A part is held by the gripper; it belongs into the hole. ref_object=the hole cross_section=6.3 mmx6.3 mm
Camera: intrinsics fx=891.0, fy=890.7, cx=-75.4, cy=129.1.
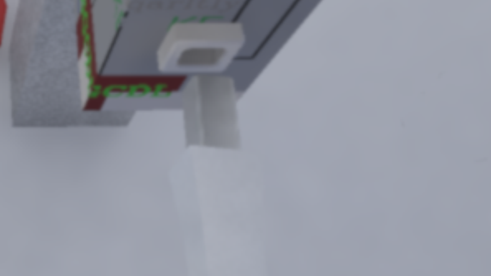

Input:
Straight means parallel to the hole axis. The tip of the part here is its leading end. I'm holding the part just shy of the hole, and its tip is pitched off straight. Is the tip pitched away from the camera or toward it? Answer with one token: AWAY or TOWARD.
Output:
AWAY
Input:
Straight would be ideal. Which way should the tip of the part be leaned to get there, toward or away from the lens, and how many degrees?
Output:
Toward the lens, 8°
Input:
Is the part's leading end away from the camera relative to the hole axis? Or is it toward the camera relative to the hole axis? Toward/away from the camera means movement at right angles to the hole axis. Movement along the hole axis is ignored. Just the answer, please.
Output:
Toward
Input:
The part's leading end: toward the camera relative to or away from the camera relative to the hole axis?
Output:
Toward
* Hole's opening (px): x=200, y=58
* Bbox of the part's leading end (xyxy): [179, 72, 235, 98]
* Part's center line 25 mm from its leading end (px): x=223, y=248
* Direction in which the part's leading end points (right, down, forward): [0.06, -0.88, 0.47]
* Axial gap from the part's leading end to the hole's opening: 6.3 mm
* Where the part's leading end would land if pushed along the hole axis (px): x=201, y=46
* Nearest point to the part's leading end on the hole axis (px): x=205, y=96
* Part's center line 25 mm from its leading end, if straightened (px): x=229, y=255
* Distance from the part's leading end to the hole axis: 4.0 mm
